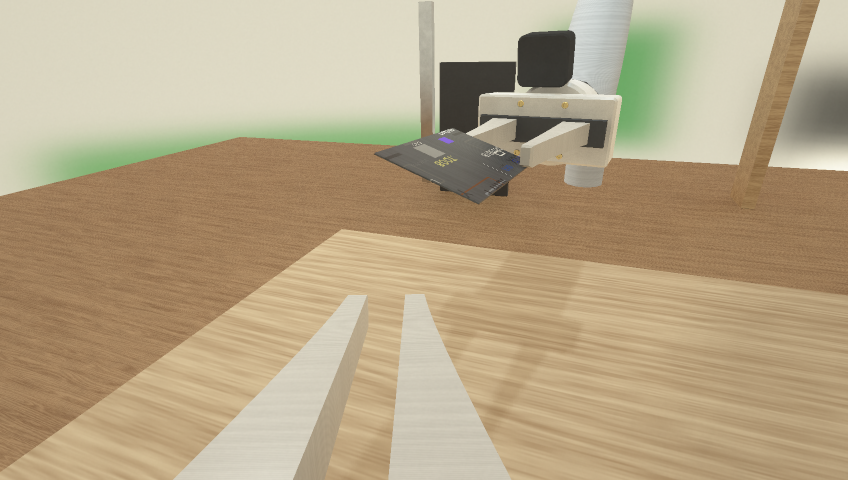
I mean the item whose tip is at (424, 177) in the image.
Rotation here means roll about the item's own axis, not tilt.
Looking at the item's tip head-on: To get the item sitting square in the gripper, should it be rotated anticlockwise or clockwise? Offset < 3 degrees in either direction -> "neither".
Anticlockwise
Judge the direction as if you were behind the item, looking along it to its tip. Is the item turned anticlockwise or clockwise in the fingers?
Anticlockwise
